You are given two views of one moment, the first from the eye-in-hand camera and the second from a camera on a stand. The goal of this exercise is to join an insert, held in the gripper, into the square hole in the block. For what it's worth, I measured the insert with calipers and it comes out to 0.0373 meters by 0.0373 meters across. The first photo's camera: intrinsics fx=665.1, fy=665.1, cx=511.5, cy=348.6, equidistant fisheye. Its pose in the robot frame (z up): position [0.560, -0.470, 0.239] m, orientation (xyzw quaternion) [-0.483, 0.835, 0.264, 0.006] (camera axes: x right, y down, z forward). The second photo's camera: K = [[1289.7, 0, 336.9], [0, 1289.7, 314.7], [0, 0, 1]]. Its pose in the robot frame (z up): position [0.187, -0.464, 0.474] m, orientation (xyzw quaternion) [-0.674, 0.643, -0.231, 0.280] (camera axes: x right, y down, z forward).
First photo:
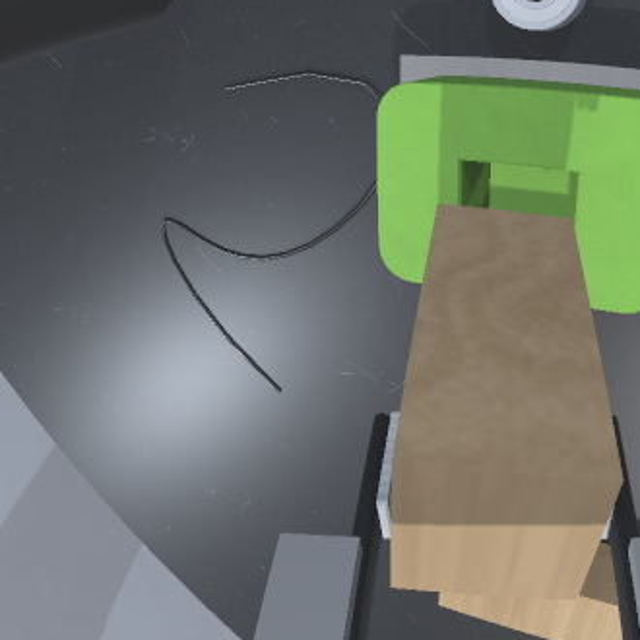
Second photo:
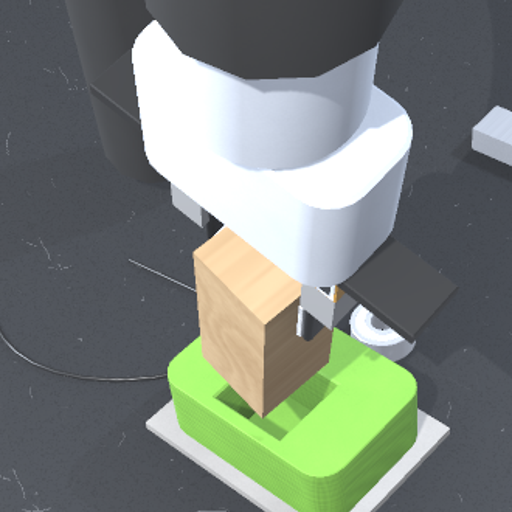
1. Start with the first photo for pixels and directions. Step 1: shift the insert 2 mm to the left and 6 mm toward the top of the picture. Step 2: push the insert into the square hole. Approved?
No. Tilt the insert's back end 16° to the left and 10° toward the top of the picture, pivoting on its tip. Roll it 6° anticlockwise, as seen from its back end. Then make that move, and guide it straight in.
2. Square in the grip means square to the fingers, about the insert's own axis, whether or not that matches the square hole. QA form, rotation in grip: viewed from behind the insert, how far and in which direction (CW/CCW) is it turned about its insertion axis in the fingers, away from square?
7° CW
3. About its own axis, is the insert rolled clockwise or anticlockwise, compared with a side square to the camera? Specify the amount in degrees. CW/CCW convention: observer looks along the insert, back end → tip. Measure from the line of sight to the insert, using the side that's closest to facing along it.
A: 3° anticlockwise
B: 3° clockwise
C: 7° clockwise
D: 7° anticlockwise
C
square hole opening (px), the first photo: (515, 223)
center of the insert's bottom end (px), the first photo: (497, 268)
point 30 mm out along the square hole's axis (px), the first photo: (488, 251)
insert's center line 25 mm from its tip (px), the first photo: (496, 317)
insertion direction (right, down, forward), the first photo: [0.26, -0.44, 0.86]
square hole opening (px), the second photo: (276, 390)
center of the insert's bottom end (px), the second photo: (265, 359)
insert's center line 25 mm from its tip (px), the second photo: (266, 335)
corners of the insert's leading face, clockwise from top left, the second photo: (202, 356), (268, 302), (328, 362), (262, 418)
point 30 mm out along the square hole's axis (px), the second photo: (270, 344)
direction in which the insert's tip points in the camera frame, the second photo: [-0.06, 0.41, 0.91]
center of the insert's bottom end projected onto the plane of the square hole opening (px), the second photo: (271, 400)
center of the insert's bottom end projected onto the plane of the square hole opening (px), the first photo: (520, 241)
